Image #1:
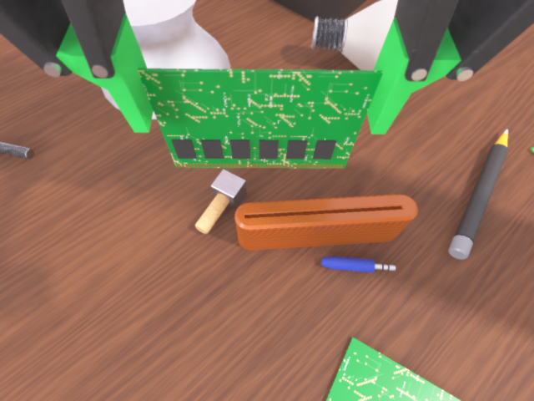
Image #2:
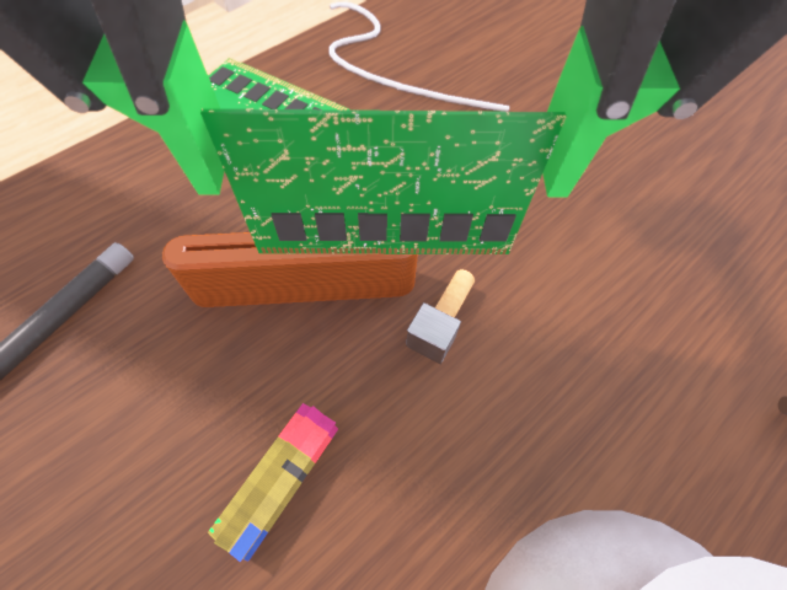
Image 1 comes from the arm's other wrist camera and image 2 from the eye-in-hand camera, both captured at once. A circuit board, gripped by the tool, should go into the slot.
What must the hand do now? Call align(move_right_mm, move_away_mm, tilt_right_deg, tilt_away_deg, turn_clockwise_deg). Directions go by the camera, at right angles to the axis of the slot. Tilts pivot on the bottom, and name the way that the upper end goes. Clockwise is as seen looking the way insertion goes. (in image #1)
align(39.7, -10.0, 0, 0, -4)

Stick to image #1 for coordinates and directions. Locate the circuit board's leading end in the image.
(260, 166)

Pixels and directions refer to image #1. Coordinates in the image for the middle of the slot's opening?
(324, 211)

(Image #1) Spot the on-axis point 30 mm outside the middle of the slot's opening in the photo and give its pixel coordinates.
(334, 184)

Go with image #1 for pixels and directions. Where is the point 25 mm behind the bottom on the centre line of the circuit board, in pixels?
(260, 137)

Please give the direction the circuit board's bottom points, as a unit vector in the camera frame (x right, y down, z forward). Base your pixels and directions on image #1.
[-0.02, 0.47, 0.88]

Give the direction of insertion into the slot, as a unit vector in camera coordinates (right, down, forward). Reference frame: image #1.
[-0.02, 0.47, 0.88]

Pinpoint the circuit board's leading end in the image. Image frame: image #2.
(384, 252)

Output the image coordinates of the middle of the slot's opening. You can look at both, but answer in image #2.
(296, 242)

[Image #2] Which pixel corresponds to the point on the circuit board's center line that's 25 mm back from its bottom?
(384, 210)

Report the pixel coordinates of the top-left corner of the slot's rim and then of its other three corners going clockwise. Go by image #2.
(189, 246), (401, 235), (402, 239), (188, 250)

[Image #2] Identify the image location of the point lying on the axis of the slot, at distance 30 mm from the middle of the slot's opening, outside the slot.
(283, 196)

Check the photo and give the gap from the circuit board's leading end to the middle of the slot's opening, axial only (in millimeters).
19.6

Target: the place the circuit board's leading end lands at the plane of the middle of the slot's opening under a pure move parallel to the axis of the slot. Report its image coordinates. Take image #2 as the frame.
(384, 279)

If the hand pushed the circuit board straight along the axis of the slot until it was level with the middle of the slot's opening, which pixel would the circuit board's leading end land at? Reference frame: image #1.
(260, 185)
